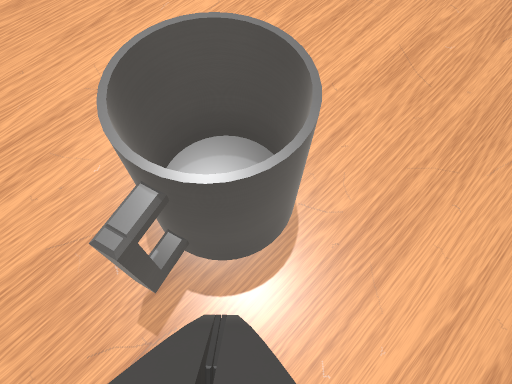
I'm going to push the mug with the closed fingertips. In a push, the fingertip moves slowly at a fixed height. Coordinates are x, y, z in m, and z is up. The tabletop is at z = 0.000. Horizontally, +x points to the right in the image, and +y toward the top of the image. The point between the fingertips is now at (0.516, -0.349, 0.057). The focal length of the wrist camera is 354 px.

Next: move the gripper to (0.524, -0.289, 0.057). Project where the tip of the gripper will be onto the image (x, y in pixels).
(244, 175)

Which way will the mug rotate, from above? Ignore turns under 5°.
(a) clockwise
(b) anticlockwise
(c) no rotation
b

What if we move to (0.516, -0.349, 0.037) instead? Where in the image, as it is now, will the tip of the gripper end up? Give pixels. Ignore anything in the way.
(224, 328)

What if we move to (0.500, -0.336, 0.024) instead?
(190, 300)

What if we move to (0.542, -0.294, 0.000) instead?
(277, 233)

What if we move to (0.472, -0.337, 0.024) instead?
(129, 304)
